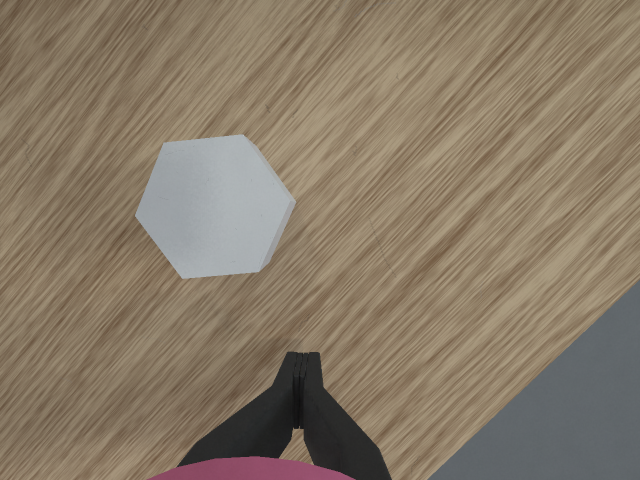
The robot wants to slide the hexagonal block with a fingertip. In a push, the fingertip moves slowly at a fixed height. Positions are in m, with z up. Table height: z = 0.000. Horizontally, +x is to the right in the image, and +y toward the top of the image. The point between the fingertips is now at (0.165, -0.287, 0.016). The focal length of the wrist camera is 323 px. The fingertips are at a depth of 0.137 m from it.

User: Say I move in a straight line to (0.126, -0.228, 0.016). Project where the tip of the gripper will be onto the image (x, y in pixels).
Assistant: (207, 236)

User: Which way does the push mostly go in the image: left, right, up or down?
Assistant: up

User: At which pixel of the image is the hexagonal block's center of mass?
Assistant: (221, 208)

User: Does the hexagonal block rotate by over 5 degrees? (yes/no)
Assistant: yes
